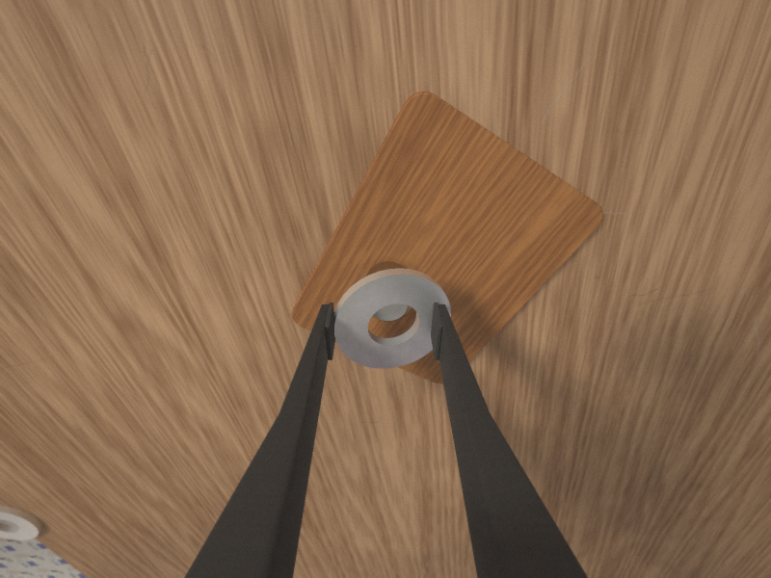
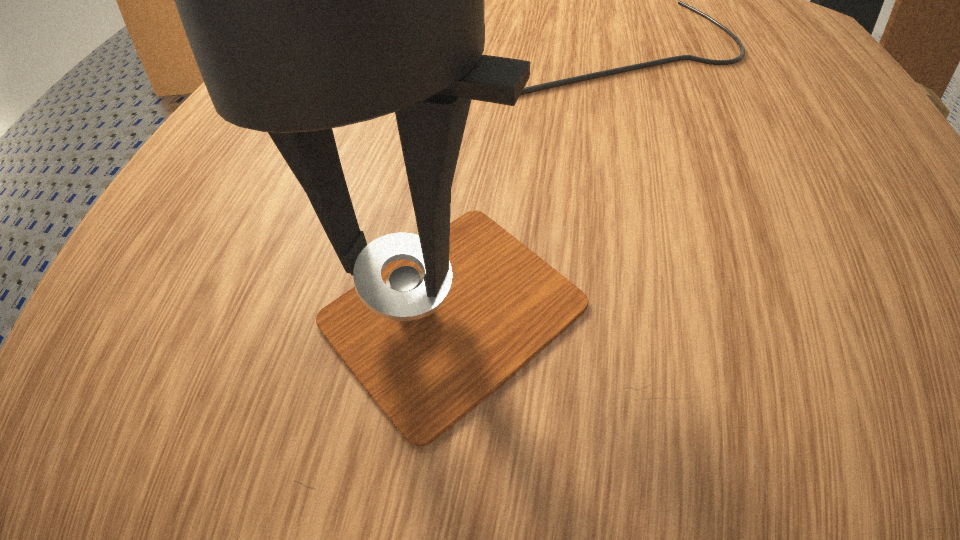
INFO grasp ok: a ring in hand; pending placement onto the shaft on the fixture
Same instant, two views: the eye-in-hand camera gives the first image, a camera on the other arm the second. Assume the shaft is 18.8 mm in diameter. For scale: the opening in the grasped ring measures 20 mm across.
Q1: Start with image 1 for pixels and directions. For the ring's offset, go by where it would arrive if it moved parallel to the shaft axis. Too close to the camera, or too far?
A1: Too far.

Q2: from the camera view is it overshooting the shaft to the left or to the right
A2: to the right

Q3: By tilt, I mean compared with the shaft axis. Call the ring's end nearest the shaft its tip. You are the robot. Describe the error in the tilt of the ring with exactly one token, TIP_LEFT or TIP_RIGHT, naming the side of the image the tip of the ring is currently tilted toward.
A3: TIP_LEFT

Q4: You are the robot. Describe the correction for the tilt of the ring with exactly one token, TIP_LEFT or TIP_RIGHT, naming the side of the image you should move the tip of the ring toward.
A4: TIP_RIGHT
